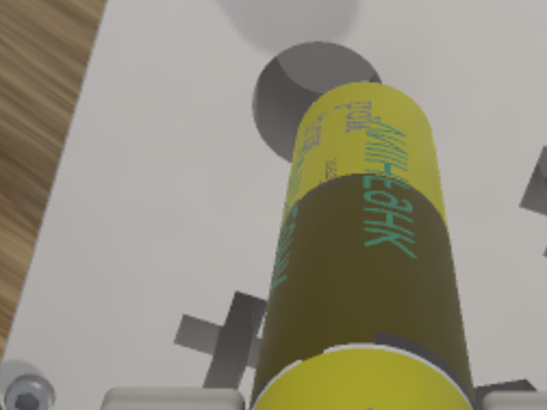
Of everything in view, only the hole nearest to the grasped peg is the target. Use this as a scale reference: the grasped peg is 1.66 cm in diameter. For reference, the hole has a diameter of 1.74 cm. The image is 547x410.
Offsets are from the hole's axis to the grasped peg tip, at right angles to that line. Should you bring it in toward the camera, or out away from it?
In toward the camera

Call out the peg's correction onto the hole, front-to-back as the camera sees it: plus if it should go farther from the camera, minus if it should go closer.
-0.7 mm

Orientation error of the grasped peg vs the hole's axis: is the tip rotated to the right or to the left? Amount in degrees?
left, 1°

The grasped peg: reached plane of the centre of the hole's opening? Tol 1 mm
no
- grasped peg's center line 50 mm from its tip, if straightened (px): (356, 385)
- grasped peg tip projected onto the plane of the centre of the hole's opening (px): (366, 116)
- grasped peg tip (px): (365, 147)
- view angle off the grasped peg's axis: 21°
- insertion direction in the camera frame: [0.02, -0.26, 0.97]
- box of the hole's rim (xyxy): [252, 41, 386, 169]
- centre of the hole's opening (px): (319, 106)
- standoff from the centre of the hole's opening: 11.2 mm
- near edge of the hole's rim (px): (325, 41)

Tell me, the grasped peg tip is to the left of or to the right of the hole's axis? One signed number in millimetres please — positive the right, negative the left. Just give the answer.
6.1

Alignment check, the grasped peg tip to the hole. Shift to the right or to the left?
left
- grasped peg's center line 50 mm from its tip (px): (363, 384)
